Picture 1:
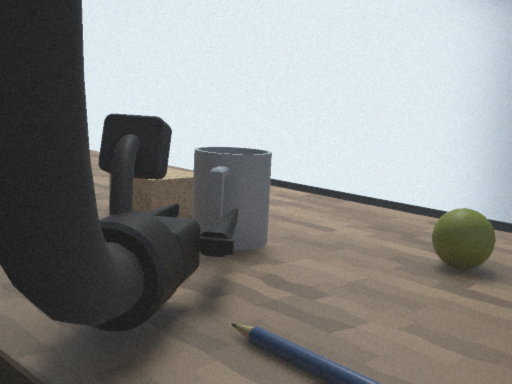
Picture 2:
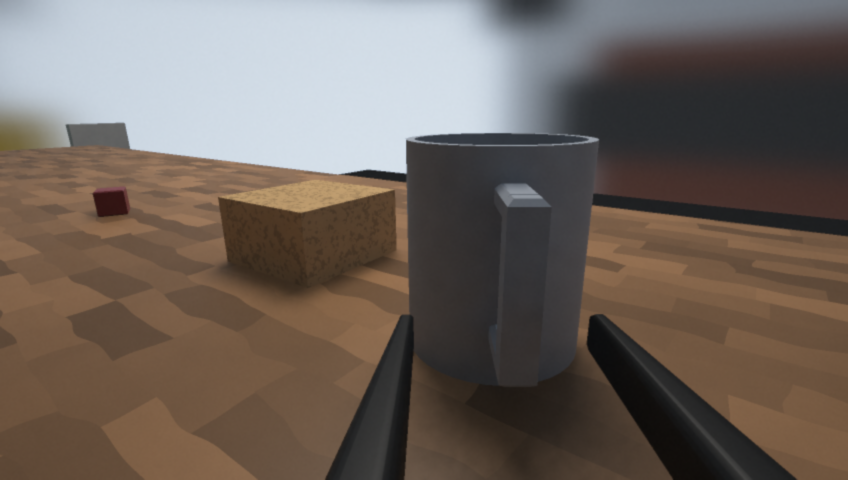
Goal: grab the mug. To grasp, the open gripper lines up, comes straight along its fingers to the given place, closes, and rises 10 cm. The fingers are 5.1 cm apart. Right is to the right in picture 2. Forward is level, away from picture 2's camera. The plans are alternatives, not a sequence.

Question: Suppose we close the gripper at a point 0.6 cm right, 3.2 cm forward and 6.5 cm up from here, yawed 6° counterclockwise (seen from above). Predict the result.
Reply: The fingers miss it, and close on air.

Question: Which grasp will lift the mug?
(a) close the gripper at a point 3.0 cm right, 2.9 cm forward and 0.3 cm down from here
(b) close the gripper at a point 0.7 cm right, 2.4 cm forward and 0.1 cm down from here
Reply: (b)

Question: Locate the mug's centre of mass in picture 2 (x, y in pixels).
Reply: (495, 262)

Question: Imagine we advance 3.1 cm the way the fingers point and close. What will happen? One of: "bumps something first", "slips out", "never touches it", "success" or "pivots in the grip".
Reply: success

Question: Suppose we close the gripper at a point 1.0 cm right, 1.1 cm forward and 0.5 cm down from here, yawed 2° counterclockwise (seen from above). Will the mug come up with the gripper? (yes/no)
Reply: yes

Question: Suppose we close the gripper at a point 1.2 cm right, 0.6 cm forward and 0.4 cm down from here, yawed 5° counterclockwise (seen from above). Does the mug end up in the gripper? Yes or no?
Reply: Yes

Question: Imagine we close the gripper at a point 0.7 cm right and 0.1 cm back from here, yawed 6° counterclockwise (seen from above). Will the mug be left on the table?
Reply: Yes.
